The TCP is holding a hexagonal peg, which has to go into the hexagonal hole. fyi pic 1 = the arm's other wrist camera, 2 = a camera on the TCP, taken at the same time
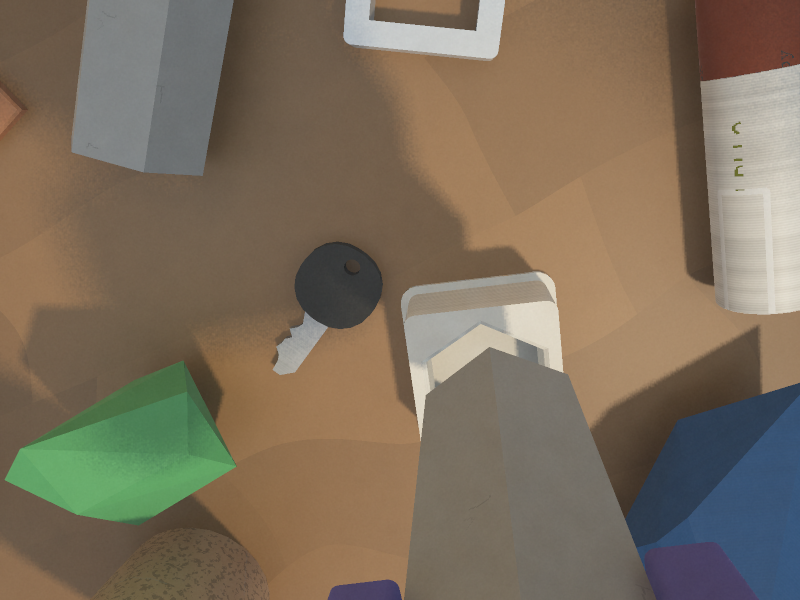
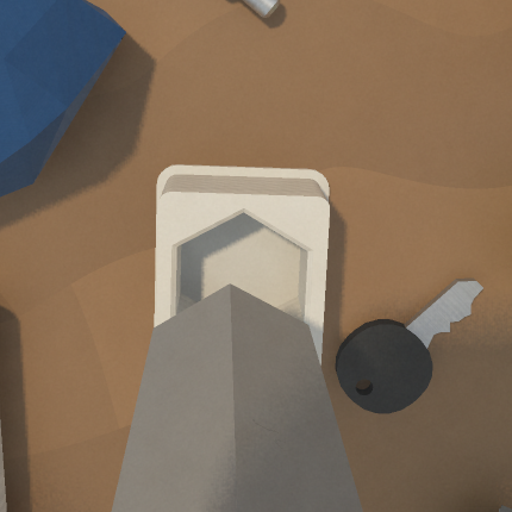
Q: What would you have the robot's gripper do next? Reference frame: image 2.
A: Turn the hexagonal peg 3 degrees clockwise, as seen from its back end. Move the hexagonal peg 2.0 mm right and 5.1 mm towards the camera. Then guide it straight in.
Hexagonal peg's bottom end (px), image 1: x=502, y=421
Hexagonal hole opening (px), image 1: x=488, y=388
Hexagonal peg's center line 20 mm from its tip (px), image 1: x=510, y=481
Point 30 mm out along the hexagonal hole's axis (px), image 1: x=496, y=454
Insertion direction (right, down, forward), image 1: [0.07, -0.28, 0.96]
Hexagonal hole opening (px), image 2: x=241, y=286
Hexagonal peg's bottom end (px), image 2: x=231, y=368
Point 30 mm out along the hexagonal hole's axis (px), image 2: x=243, y=348
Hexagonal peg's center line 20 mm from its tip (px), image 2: x=233, y=427
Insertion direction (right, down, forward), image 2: [0.02, -0.17, 0.99]
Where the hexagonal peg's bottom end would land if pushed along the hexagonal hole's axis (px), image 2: x=231, y=310
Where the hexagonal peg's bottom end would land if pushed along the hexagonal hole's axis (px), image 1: x=493, y=367
